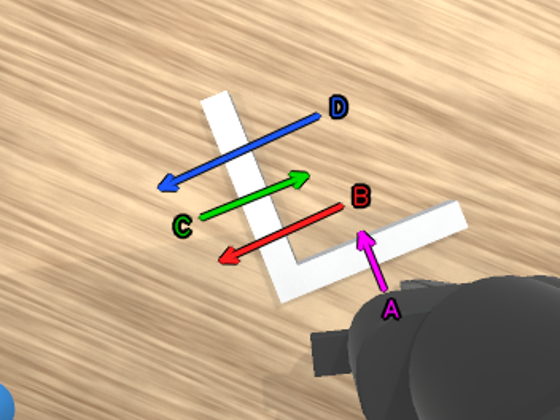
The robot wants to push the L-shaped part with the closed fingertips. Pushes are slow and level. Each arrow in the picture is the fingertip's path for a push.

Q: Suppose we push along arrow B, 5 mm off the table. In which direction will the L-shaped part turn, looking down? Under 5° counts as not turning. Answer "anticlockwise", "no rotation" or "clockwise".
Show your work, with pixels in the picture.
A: The push goes from (340, 206) to (222, 260).
In the picture, it goes mostly left.
The center of mass is at (310, 217).
The push's line passes through the center of mass.
Pushing left, through the center of mass, slides it with almost no turn.
Answer: no rotation
